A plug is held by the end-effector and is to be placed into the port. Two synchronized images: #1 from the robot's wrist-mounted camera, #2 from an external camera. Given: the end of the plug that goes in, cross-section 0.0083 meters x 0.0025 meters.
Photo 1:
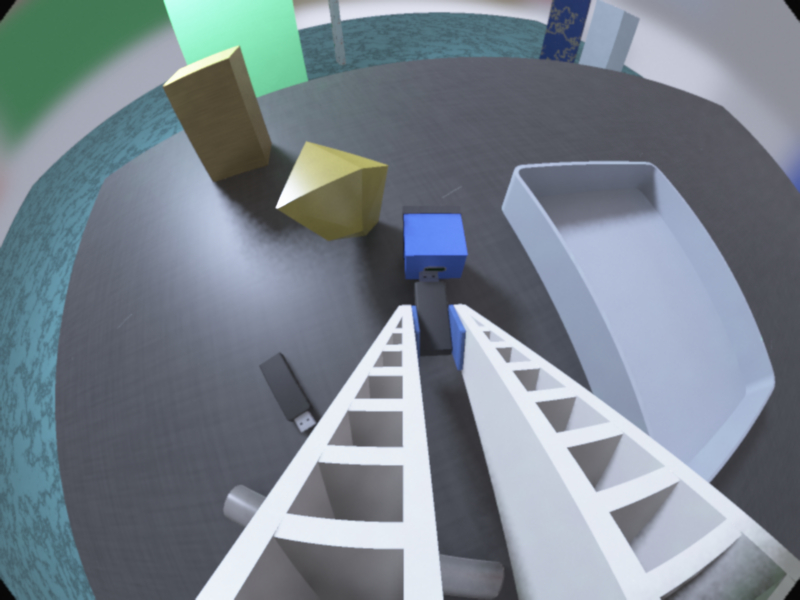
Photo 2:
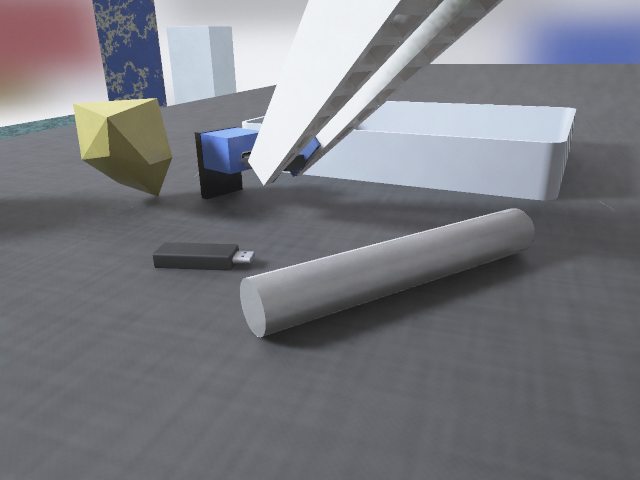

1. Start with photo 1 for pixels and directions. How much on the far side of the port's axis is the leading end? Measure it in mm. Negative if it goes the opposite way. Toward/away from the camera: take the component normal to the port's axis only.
2
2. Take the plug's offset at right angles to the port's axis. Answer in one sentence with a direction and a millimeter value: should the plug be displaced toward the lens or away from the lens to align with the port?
It should be displaced 2 mm toward the lens.
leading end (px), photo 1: (428, 272)
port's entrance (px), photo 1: (434, 269)
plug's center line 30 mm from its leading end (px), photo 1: (433, 335)
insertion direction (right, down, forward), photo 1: [-0.02, -0.89, 0.45]
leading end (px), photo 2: (244, 159)
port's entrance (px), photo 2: (248, 155)
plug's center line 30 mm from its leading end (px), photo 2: (284, 162)
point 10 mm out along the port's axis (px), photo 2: (260, 157)
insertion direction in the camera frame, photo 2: [-0.75, -0.23, 0.62]
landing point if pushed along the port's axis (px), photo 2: (244, 159)
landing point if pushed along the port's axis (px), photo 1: (428, 271)
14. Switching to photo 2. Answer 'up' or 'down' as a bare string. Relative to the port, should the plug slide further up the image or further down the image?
up
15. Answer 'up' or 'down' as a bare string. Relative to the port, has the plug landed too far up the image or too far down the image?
down
